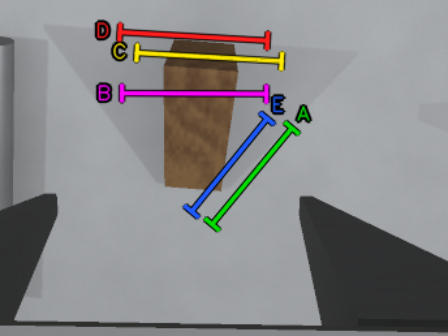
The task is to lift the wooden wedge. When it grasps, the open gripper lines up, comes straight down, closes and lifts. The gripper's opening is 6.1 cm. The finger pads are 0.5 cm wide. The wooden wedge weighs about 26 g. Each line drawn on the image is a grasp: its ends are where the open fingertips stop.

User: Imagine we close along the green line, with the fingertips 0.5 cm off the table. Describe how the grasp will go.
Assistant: The fingers miss it, and close on air.
